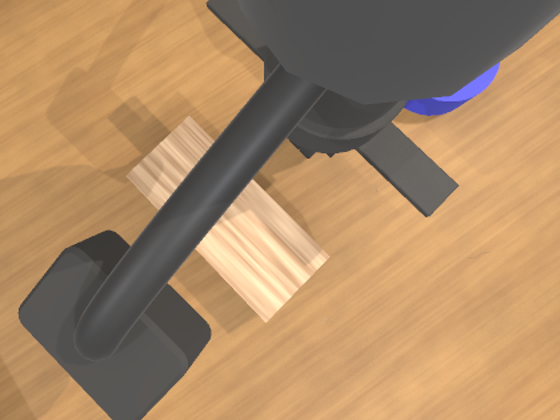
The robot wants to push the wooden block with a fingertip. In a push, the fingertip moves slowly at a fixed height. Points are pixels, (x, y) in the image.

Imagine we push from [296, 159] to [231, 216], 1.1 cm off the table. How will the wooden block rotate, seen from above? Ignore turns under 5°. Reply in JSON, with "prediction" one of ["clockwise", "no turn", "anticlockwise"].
{"prediction": "no turn"}
